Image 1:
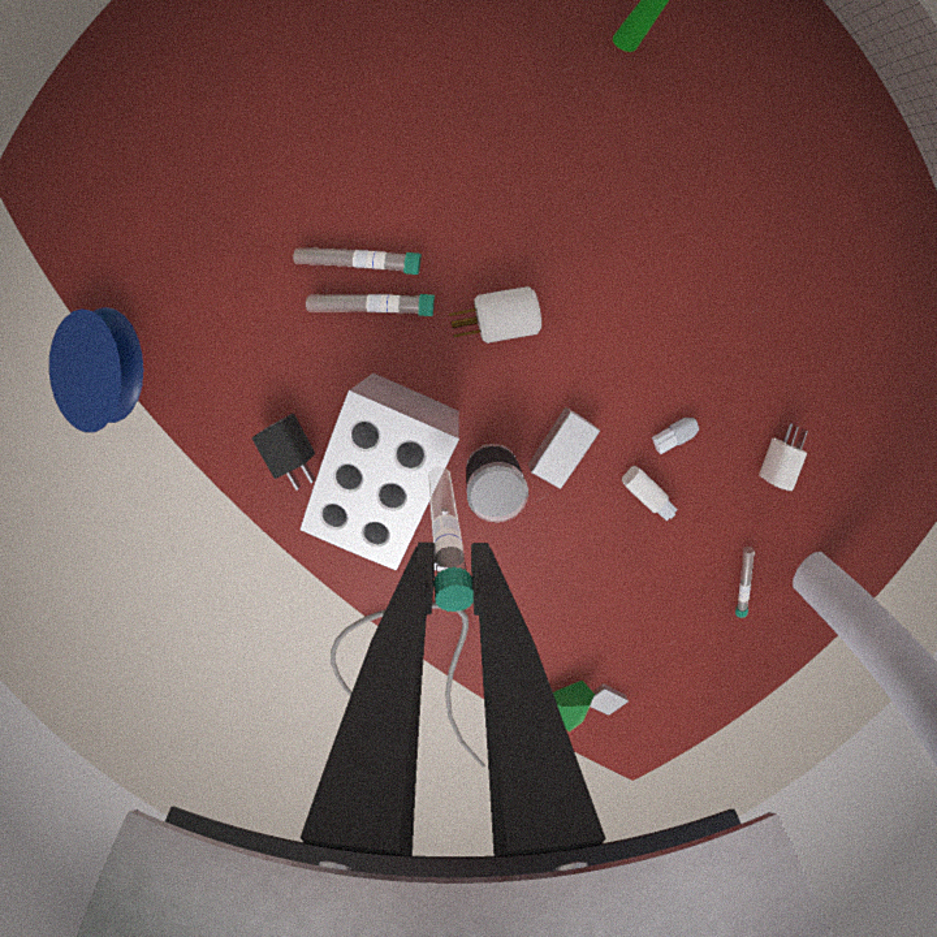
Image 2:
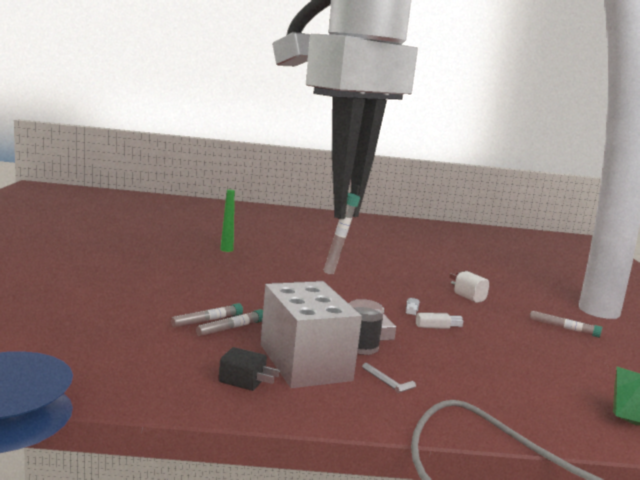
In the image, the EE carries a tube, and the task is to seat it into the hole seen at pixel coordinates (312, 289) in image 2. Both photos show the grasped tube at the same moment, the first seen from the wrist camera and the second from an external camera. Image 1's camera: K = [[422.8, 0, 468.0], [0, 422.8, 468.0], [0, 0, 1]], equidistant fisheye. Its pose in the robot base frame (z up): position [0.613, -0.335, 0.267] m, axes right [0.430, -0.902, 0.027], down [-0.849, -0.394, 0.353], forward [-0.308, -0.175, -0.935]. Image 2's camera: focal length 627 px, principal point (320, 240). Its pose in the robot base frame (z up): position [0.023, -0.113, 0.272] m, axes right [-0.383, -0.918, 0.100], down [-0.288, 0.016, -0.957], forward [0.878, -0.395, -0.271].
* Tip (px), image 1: (439, 475)
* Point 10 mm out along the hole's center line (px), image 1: (407, 462)
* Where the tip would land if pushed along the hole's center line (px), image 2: (326, 287)
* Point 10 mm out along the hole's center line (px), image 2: (313, 279)

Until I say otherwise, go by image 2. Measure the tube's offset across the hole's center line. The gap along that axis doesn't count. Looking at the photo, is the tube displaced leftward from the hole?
No

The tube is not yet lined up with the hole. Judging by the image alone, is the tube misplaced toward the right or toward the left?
Toward the right

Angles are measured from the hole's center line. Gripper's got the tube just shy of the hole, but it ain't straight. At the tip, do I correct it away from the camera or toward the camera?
Toward

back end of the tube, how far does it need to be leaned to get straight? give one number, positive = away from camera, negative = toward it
+1.8°
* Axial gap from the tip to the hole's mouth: 15.8 mm
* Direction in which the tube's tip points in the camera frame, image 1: [-0.12, -0.50, 0.86]

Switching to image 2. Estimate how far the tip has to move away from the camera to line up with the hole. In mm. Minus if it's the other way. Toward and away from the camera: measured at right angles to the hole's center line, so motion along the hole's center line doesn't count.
-9.0
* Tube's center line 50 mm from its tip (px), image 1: (447, 542)

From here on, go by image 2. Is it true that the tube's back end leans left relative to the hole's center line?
No

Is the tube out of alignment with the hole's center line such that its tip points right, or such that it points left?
Left
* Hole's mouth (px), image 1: (409, 455)
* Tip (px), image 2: (328, 271)
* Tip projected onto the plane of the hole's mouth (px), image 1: (440, 464)
